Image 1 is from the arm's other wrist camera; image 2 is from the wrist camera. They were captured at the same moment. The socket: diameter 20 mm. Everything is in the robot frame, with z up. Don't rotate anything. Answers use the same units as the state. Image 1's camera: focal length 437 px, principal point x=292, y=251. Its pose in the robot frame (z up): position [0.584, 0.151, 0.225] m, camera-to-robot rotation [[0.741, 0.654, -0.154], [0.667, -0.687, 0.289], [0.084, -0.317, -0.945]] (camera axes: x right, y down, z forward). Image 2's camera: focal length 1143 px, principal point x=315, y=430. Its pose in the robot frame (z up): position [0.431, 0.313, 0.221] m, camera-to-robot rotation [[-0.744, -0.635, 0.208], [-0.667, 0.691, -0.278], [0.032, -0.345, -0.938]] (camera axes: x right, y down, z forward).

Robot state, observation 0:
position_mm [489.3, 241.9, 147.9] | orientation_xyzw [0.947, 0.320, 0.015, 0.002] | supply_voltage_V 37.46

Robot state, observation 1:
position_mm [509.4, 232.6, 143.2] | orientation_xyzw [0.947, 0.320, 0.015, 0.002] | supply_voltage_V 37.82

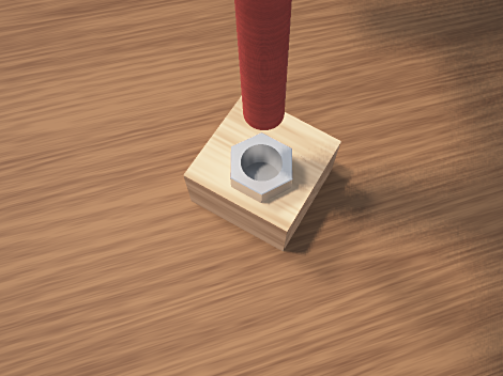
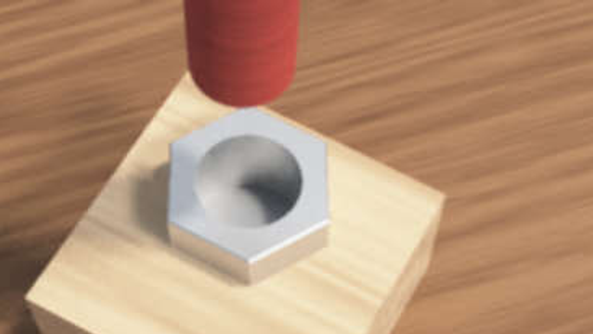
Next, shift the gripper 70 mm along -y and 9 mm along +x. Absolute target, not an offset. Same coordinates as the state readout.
[518.4, 162.6, 143.2]
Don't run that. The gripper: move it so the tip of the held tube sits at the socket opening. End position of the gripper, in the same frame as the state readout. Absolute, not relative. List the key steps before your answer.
Now at [509.4, 232.6, 143.2]
Move by [1.1, -1.5, -36.0]
x: 509.4 + 1.1 = 510.5
y: 232.6 - 1.5 = 231.1
z: 143.2 - 36.0 = 107.2
=> [510.5, 231.1, 107.2]
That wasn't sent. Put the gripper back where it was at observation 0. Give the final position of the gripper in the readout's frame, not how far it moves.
[489.3, 241.9, 147.9]
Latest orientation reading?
[0.947, 0.320, 0.015, 0.002]
